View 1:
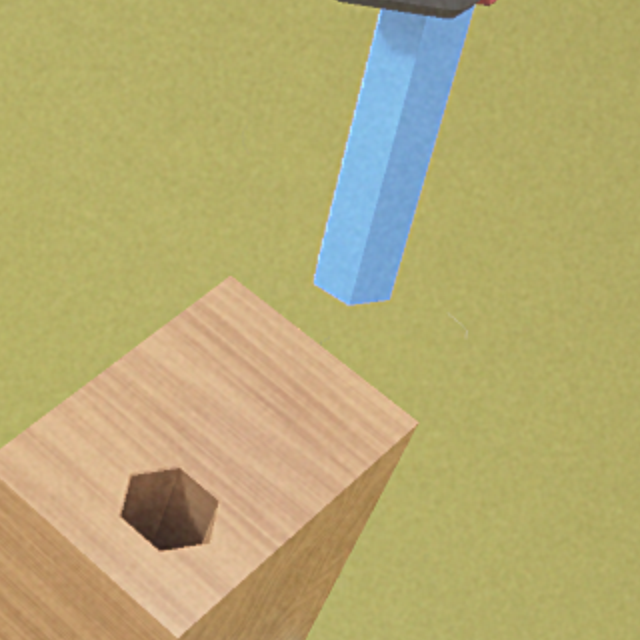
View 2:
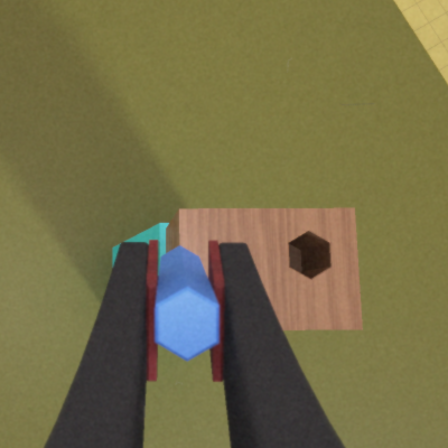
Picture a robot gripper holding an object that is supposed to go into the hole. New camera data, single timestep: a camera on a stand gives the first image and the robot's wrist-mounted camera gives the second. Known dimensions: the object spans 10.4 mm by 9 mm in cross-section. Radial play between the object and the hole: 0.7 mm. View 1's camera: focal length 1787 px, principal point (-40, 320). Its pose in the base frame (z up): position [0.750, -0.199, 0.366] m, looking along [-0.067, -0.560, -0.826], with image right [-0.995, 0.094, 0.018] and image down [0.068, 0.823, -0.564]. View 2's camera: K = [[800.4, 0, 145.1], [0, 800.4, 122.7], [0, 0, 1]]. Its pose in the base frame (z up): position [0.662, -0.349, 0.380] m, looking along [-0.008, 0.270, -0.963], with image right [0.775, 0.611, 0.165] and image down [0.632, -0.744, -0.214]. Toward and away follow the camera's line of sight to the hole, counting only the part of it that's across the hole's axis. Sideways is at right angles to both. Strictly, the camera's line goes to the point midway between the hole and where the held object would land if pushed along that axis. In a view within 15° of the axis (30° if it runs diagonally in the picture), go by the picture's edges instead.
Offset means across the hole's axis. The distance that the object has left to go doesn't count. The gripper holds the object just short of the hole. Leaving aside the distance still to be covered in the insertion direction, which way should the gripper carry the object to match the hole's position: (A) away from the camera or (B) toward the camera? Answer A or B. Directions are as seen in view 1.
B

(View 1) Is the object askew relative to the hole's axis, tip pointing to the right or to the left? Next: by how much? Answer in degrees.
6.1 degrees right

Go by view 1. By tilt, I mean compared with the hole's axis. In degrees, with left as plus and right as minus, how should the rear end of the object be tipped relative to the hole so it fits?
-6.1°

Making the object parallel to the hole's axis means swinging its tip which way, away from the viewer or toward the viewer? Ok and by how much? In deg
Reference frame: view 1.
6.6 degrees away

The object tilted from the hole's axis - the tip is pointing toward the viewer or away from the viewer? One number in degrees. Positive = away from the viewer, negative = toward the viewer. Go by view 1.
-6.6

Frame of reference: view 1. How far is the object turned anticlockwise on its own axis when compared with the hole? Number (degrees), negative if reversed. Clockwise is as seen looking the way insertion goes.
-0.7

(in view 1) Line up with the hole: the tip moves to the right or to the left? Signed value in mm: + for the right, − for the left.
-9.8

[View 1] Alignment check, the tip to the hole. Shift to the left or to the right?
Left
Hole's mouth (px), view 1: (170, 507)
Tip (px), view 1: (353, 280)
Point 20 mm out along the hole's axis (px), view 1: (208, 403)
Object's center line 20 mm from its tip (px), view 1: (389, 145)
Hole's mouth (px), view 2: (309, 254)
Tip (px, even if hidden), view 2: (180, 267)
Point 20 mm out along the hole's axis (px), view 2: (330, 249)
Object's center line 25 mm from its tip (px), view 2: (181, 280)
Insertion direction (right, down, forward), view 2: [-0.03, 0.22, 0.98]
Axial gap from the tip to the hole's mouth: 11.9 mm
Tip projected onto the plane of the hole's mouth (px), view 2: (176, 269)
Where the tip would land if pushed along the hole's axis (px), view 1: (326, 343)
